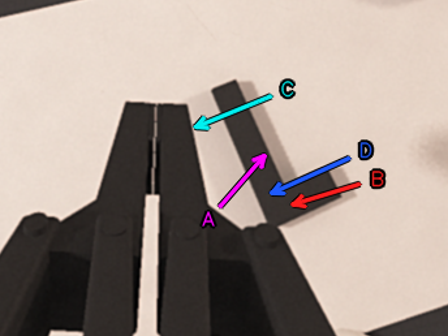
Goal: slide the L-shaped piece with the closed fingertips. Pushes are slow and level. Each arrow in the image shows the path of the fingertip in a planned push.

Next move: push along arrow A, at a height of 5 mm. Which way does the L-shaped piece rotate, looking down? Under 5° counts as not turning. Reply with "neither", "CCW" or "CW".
neither
